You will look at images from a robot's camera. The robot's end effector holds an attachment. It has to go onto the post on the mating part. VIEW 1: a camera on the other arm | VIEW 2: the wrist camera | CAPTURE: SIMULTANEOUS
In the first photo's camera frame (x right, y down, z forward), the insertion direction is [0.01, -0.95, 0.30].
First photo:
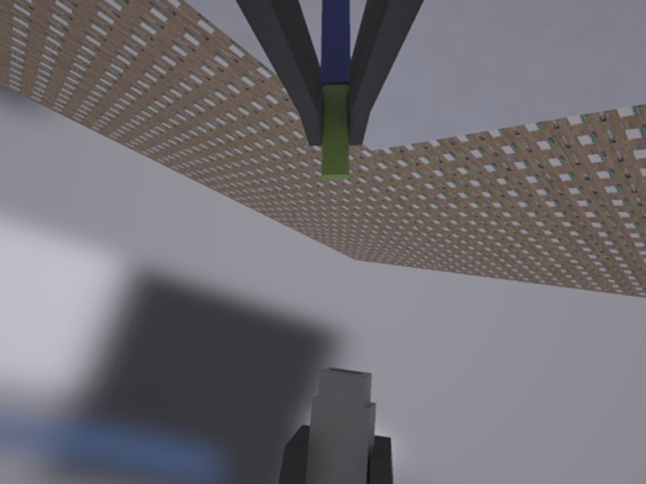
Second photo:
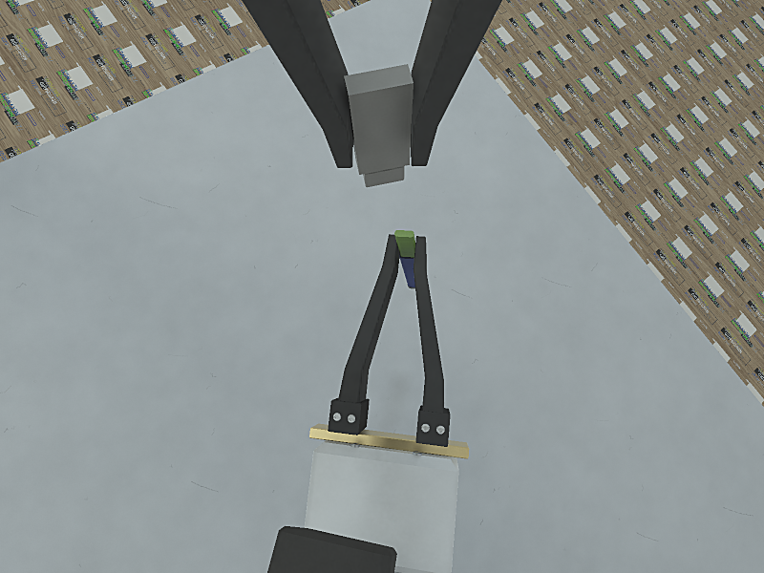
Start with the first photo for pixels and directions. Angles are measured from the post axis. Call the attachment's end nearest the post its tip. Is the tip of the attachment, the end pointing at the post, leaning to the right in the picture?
Yes
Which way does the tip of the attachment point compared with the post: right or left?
Right
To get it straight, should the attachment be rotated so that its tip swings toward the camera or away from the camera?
Away from the camera
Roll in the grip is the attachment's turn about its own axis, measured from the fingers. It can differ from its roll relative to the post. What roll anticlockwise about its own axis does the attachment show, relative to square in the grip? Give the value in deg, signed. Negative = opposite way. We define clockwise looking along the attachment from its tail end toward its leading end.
12
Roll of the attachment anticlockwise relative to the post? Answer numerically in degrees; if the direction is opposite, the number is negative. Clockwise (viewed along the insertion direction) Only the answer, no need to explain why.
17
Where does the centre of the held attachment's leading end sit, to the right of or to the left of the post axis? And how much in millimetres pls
Right, 3.6 mm
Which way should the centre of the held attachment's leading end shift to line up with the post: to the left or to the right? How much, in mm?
Left, 3.6 mm
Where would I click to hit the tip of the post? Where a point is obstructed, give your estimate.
(335, 176)
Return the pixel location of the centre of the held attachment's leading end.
(346, 371)
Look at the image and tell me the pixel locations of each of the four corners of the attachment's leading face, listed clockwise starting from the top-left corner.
(319, 369), (328, 366), (372, 373), (365, 376)
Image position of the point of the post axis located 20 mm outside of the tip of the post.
(335, 226)
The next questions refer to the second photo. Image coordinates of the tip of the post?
(404, 233)
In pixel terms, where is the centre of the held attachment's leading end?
(383, 175)
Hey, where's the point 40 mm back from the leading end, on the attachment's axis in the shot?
(379, 101)
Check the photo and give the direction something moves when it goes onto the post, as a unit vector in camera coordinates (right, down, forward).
[0.12, 0.20, 0.97]
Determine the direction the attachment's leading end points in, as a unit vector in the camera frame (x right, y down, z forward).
[0.03, 0.33, 0.94]
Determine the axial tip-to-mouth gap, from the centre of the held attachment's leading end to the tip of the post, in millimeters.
69.9 mm
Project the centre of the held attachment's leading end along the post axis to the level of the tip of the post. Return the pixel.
(397, 232)
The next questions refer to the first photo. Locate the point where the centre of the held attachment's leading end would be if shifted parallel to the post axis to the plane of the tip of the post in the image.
(344, 177)
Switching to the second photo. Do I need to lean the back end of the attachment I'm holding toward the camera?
Yes.
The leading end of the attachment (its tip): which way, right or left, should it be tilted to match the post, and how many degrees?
Right, 7°
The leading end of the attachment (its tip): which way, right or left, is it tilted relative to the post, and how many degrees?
Left, 7°
